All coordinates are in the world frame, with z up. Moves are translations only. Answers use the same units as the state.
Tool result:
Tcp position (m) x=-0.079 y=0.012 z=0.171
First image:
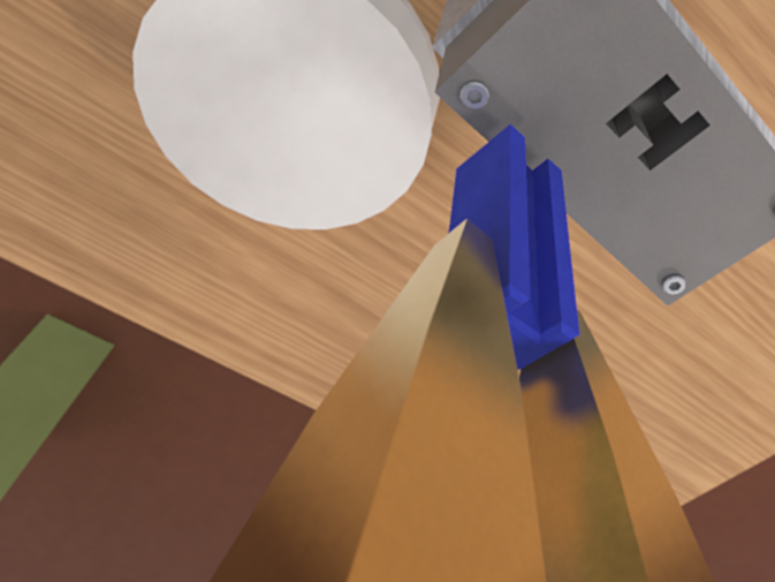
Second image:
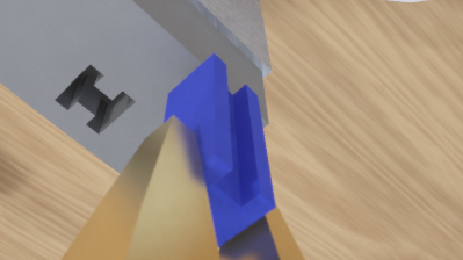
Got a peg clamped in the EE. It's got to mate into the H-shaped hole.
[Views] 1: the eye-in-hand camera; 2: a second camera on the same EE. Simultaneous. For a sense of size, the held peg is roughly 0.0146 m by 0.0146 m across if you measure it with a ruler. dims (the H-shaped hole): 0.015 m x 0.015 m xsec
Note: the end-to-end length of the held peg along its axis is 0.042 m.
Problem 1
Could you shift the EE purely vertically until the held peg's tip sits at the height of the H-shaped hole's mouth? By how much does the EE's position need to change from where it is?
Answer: x=0.000 y=0.000 z=-0.006
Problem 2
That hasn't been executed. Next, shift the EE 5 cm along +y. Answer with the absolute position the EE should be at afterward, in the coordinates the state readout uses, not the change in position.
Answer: x=-0.079 y=0.062 z=0.171
